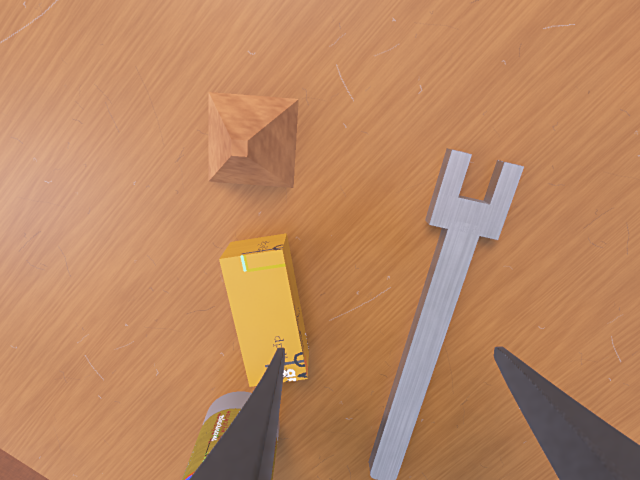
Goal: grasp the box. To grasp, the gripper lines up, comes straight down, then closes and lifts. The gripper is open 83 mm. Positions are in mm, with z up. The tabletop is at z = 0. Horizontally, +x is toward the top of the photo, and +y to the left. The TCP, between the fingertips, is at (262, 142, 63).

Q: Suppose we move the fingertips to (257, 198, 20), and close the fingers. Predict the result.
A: It's held firmly, and lifts cleanly.

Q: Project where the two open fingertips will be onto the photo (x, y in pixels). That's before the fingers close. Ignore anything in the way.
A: (179, 315) and (348, 314)

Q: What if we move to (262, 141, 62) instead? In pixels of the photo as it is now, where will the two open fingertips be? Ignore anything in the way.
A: (288, 351) and (496, 350)

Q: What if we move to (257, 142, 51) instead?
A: (287, 349) and (483, 348)

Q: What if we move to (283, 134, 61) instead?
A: (306, 301) and (520, 299)
